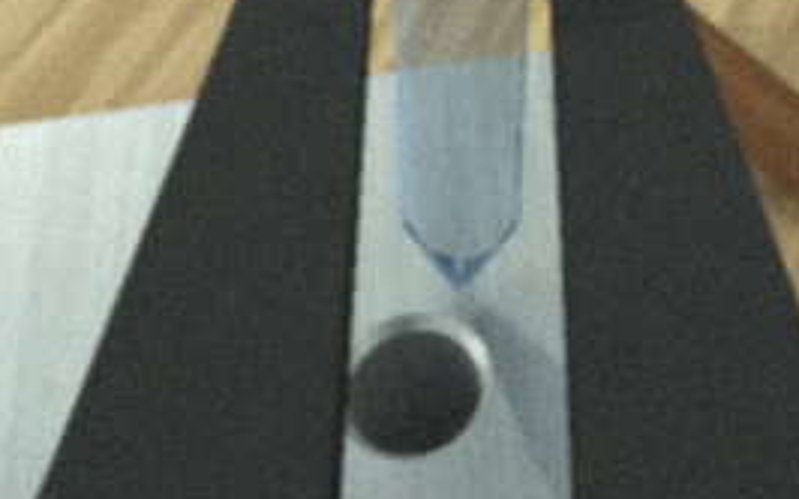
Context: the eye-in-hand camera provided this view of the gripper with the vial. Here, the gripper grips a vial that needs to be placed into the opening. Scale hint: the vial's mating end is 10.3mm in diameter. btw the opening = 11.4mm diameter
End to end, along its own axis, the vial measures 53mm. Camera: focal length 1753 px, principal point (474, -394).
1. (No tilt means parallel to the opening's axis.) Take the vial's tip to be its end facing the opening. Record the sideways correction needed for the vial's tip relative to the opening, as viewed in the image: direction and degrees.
Right, 7°

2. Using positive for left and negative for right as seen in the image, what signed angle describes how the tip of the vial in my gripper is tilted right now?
7°

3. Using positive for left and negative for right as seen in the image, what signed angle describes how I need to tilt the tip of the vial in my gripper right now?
-7°

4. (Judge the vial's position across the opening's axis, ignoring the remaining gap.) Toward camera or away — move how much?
7.8 mm toward the camera.

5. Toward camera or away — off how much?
7.8 mm away from the camera.

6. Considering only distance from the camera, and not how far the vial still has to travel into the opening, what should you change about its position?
Move it closer to the camera

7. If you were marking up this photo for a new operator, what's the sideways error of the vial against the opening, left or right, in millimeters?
Right, 5.7 mm

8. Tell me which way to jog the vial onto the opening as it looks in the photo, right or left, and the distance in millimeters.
Left, 5.7 millimeters
